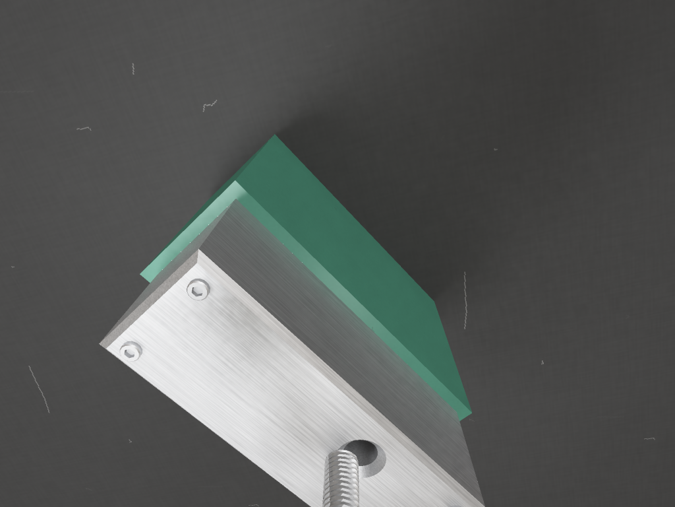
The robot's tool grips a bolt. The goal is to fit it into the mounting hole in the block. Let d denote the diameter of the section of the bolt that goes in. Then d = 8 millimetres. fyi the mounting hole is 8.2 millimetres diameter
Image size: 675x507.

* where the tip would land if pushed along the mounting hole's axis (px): [341, 460]
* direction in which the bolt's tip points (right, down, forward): [0.02, -0.38, 0.93]
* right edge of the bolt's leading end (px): [358, 461]
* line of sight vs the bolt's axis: 46°
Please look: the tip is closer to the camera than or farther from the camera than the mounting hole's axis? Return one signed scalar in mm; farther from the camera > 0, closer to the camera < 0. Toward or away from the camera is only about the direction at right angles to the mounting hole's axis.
+0.5
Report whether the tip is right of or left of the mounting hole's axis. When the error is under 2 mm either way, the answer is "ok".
left
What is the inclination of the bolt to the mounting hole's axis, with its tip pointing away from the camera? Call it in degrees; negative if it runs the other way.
+1
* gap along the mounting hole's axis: 0.2 mm
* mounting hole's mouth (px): [360, 459]
